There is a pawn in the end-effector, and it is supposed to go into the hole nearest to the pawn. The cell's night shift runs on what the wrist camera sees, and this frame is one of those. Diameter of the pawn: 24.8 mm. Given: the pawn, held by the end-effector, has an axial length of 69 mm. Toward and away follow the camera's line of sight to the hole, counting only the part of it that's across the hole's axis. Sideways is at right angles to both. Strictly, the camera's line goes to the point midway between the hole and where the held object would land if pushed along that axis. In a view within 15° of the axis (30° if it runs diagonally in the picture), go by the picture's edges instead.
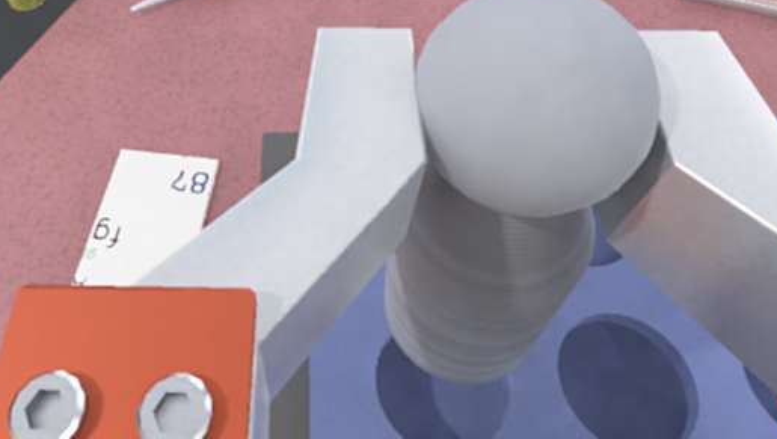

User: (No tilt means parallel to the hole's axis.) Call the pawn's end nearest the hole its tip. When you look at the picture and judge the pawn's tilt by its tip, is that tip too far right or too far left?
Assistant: The tip is too far right.

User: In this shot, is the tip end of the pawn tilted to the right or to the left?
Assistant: It's tilted to the right.

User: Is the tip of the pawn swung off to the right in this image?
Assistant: Yes.

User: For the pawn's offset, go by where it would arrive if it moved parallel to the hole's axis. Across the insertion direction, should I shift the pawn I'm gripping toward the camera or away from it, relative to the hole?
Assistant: I should shift it toward the camera.

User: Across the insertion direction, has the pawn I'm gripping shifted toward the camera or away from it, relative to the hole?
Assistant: It has shifted away from the camera.

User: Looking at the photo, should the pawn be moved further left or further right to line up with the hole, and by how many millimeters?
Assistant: Further right, 3.1 mm

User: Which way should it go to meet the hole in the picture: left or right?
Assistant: Right

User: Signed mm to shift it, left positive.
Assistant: -3.1 mm
